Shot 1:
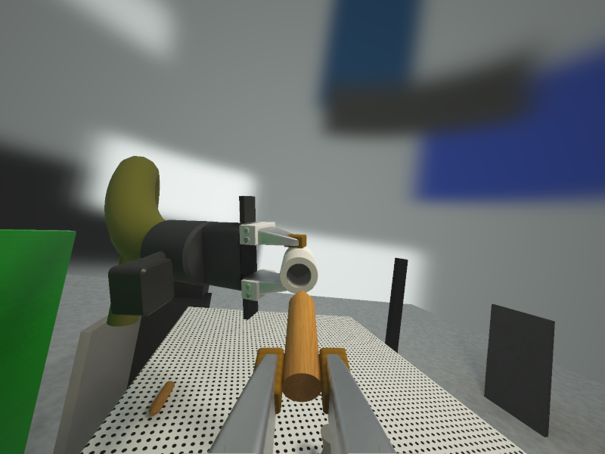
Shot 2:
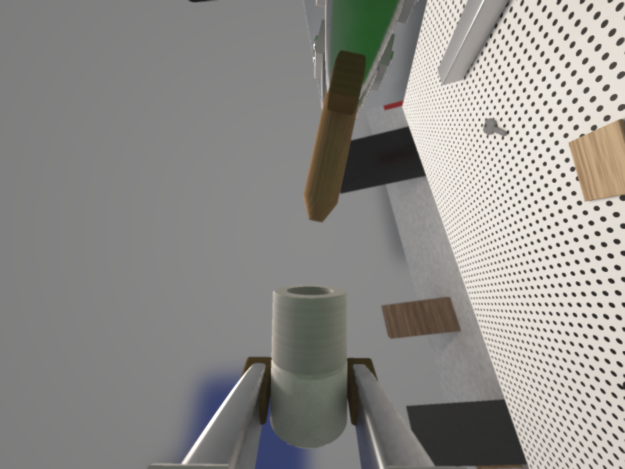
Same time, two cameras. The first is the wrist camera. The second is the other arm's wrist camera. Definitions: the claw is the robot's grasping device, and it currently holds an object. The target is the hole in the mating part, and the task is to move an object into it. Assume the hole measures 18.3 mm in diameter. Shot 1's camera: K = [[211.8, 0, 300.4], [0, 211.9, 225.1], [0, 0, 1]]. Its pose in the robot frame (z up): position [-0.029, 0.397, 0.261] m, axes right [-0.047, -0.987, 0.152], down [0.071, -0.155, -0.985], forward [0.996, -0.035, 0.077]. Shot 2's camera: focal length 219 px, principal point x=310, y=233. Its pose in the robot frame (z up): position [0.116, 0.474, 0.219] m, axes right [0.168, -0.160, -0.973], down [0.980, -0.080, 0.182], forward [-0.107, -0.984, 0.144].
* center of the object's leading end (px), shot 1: x=301, y=294
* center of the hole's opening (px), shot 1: x=298, y=275
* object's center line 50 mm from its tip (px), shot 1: x=301, y=375
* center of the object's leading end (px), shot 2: x=315, y=220
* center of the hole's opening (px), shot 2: x=310, y=290
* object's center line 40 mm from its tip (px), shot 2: x=335, y=127
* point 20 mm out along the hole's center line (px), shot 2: x=310, y=239
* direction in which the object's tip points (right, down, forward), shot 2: [-0.21, 0.98, -0.06]
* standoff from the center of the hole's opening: 27.8 mm
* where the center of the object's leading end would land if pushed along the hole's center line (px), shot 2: x=315, y=289
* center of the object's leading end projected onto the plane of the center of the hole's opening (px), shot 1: x=300, y=278
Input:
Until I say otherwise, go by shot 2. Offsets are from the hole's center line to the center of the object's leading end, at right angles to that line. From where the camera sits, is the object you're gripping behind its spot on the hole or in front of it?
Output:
Behind
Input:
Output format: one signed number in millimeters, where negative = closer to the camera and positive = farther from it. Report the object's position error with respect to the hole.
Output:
1.4
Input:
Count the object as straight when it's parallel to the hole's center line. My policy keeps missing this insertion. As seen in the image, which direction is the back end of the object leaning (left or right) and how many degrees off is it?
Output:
Right, 12 degrees
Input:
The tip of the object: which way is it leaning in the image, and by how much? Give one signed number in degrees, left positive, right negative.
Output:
12°
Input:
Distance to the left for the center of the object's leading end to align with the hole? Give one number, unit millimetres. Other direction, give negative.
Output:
2.0
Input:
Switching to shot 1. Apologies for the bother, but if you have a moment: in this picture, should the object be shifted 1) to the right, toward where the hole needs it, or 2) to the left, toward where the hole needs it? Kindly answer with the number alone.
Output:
2
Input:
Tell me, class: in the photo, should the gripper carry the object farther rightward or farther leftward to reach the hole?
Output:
It should carry it farther leftward.
